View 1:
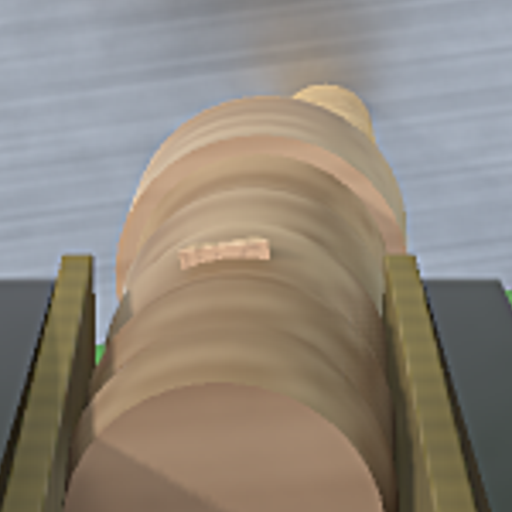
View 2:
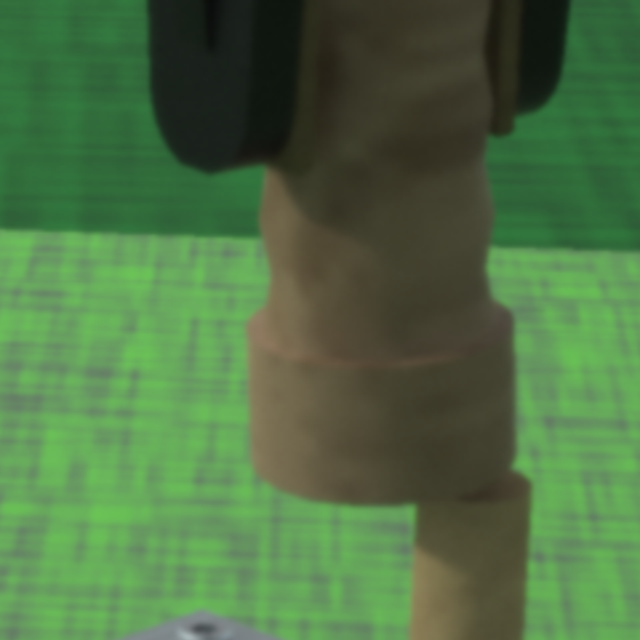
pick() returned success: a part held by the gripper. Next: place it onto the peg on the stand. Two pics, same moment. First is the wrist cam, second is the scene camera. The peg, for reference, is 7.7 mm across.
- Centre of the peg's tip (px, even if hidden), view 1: [344, 271]
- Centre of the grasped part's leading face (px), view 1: [269, 227]
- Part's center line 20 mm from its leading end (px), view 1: [252, 342]
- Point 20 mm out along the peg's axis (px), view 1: [363, 403]
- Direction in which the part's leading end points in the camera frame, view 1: [0.06, -0.18, 0.98]
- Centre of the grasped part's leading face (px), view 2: [383, 460]
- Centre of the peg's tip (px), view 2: [474, 482]
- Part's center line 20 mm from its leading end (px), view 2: [375, 171]
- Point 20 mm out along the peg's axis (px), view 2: [489, 193]
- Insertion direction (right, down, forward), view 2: [-0.03, 0.95, 0.32]
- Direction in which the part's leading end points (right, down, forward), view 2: [0.04, 0.94, 0.34]
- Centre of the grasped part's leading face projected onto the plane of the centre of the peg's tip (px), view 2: [382, 481]
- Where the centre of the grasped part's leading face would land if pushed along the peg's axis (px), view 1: [269, 219]
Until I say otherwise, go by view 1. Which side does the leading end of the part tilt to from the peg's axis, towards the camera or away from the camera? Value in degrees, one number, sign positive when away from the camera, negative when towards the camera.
2.2
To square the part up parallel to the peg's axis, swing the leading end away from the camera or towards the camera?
Towards
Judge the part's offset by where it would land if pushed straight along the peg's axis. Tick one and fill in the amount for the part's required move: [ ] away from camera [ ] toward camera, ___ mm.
Away from camera, 4.1 mm
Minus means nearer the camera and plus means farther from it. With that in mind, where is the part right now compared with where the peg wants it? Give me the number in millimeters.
-4.1 mm
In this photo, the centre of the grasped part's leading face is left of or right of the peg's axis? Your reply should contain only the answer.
Left
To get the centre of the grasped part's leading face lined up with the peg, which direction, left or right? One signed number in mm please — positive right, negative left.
4.6
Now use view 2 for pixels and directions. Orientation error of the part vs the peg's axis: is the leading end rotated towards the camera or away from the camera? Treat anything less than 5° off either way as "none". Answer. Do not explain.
none
